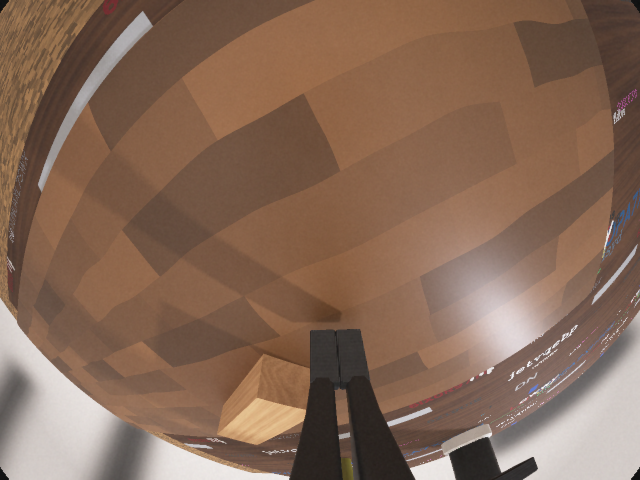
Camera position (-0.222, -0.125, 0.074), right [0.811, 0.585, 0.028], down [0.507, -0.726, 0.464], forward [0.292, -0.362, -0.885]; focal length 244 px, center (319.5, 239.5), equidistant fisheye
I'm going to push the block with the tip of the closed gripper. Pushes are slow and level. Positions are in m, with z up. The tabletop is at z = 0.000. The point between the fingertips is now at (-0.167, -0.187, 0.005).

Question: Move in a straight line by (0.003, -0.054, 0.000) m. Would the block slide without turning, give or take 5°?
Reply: Yes.

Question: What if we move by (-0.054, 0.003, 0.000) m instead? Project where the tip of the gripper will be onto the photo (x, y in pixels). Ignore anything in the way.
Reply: (221, 271)

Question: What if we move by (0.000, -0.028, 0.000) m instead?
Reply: (299, 363)
